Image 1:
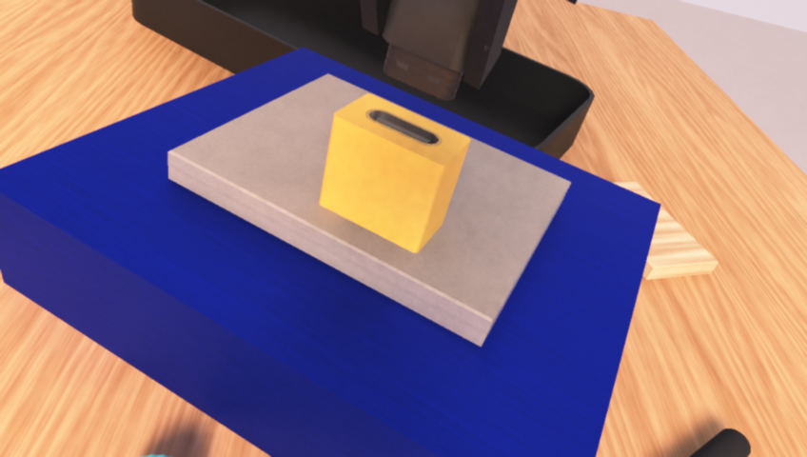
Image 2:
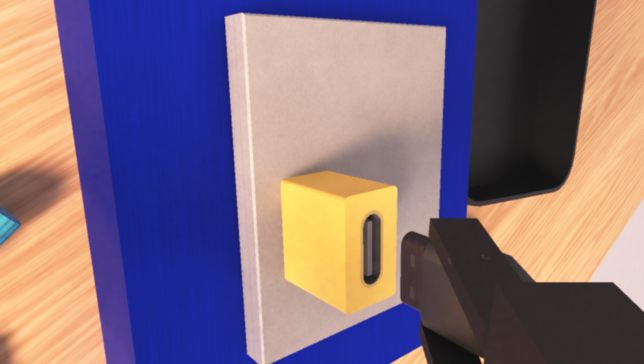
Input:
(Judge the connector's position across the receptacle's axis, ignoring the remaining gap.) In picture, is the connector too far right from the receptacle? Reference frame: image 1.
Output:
Yes

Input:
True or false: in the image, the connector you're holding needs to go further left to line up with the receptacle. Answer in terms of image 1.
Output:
True

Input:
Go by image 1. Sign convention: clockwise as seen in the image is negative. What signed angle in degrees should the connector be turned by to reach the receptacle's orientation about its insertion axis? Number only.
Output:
-2.8

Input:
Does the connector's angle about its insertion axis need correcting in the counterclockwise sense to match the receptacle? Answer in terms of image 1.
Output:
No.

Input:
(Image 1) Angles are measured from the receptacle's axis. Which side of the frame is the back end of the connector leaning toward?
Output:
Right

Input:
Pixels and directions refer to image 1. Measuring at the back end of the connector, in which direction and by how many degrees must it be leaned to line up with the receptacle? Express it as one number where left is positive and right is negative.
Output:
+2.1°

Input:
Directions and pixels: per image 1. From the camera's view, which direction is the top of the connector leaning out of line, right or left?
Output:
Right
